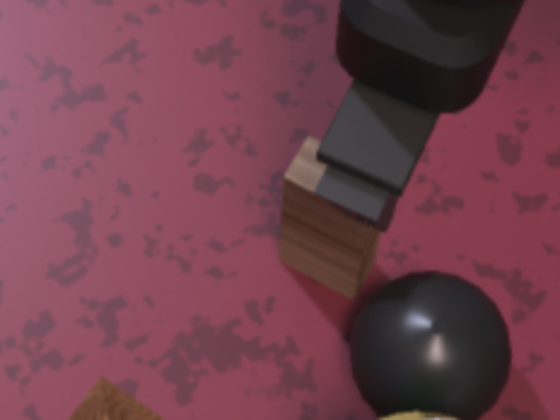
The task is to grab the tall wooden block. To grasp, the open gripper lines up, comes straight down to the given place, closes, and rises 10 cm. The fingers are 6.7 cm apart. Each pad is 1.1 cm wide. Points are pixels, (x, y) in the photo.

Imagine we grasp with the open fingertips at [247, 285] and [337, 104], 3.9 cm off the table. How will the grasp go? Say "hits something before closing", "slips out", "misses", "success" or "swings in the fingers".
success
